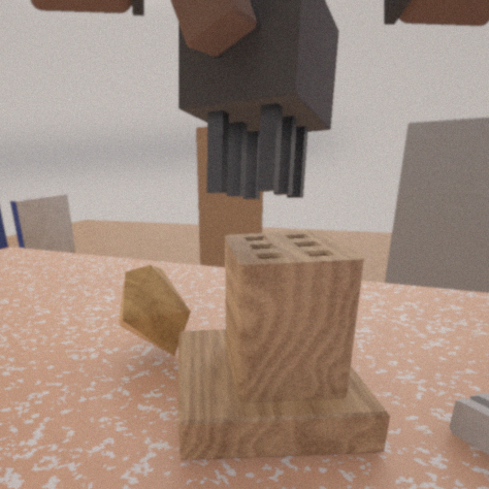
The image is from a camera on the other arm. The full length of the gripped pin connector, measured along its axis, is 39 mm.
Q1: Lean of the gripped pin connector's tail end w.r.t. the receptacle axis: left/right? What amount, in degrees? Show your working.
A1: Lower end at x=258, y=195
30 mm back along its center line: x=264, y=54
If it were straight, that would be at x=262, y=48
The difference has a component of 2.4 px right
At about 4.58 px/mm, that's 2.4 / 4.58 = 0.5 mm
Its tail end leans asin(0.5 / 30) = 1° that way, so its lower end points left
Answer: right, 1°
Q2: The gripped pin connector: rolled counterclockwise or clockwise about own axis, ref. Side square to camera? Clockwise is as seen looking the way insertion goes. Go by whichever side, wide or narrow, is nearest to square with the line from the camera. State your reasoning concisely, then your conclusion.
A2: Across its lower end, its midline runs from x=229, y=196 to x=290, y=194
Square to the camera, that would run from x=226, y=196 to x=291, y=195
So it's rolled about 18° clockwise
Answer: clockwise
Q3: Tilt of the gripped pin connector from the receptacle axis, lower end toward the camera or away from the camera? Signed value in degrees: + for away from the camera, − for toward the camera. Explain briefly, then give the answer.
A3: If it were straight, the gripped pin connector would be seen about 85° from end-on
It's seen about 94° from end-on
Its tail end leans 94 - 85 = 9° away from the camera, so its lower end points toward the camera
Answer: -9
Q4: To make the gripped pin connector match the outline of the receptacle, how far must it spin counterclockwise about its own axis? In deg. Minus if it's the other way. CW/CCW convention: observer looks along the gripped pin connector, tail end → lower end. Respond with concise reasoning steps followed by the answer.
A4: Across its lower end, its midline runs from x=229, y=196 to x=290, y=194
Matched to the receptacle, that would run from x=226, y=195 to x=290, y=195
So it's rolled about 27° clockwise
Answer: 27
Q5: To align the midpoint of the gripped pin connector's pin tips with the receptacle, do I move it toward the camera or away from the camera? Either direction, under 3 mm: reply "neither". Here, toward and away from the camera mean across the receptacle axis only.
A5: away
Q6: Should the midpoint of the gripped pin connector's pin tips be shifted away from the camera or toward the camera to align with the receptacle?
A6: away
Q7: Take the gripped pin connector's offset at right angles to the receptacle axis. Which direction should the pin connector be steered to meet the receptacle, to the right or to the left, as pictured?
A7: It should be steered to the right.
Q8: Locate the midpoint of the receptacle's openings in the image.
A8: x=284, y=245
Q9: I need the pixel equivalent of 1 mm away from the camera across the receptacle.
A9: 0.7
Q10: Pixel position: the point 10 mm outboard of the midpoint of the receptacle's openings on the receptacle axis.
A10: x=286, y=205
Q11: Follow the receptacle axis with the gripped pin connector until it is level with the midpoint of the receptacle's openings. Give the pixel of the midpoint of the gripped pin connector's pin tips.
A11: x=257, y=249
